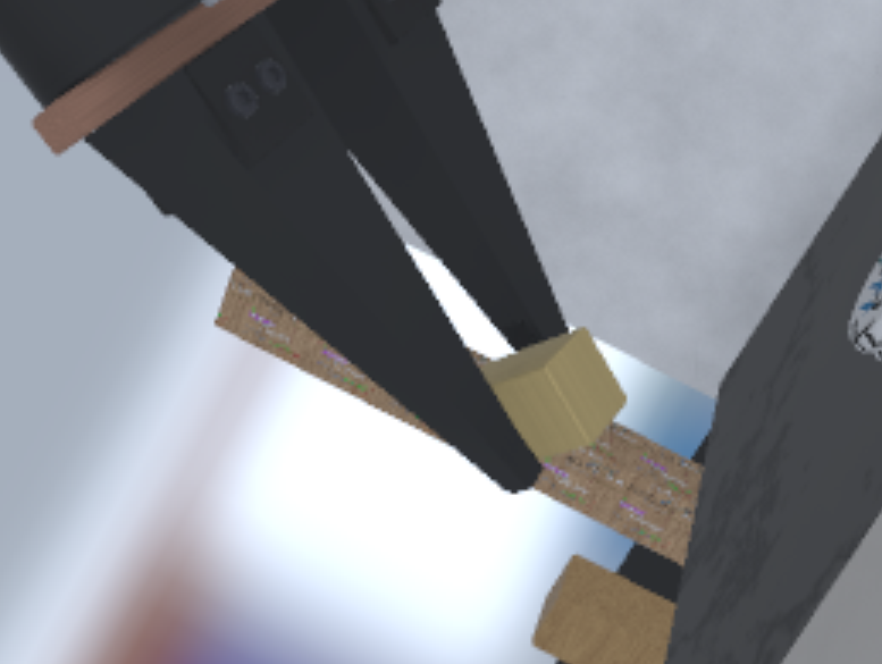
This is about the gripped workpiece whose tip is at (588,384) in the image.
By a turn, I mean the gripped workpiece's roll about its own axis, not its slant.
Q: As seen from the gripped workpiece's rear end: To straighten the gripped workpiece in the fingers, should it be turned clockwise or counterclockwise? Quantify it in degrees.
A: clockwise, 8 deg
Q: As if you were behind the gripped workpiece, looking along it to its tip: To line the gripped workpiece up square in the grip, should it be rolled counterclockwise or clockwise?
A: clockwise
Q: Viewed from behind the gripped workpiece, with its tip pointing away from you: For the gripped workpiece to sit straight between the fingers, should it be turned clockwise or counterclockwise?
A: clockwise
